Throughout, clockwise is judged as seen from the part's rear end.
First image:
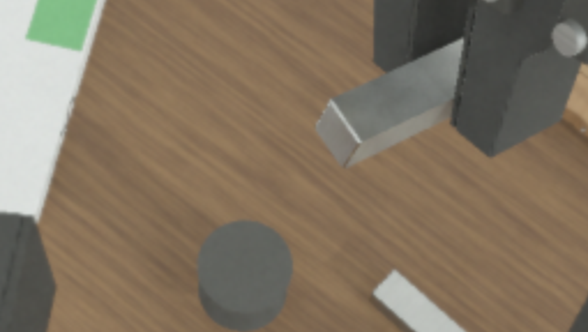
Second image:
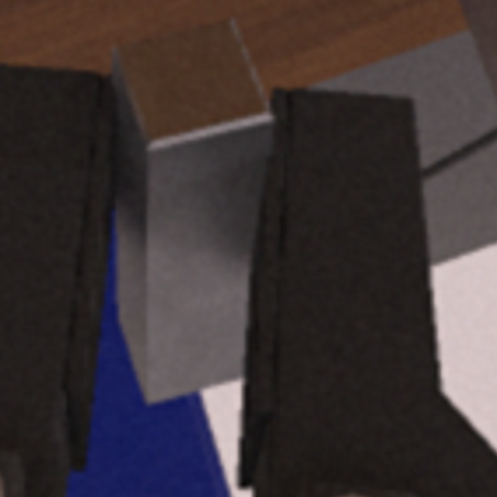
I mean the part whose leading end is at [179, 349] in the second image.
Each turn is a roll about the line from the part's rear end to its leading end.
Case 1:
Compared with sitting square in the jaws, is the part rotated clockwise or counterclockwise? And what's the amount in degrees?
counterclockwise, 22 degrees

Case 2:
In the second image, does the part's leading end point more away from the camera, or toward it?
away

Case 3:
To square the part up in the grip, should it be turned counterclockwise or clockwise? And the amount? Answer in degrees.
clockwise, 22 degrees
